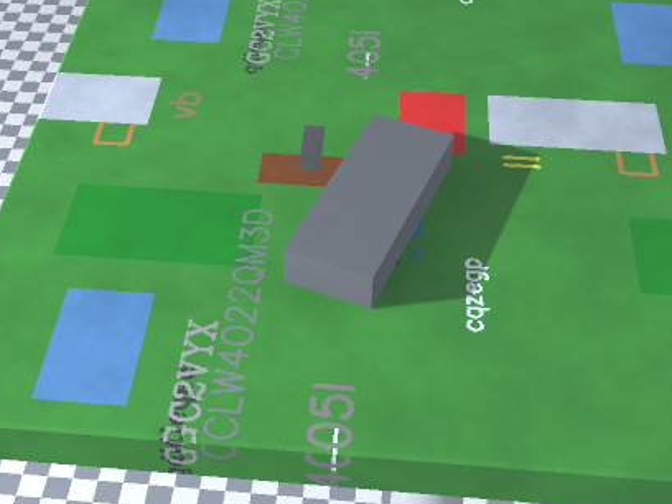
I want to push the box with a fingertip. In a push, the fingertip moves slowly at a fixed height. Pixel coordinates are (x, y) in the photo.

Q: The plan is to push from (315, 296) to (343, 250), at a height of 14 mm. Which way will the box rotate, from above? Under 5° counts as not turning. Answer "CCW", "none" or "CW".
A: none

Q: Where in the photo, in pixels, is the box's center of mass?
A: (372, 205)

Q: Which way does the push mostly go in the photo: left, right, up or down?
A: up
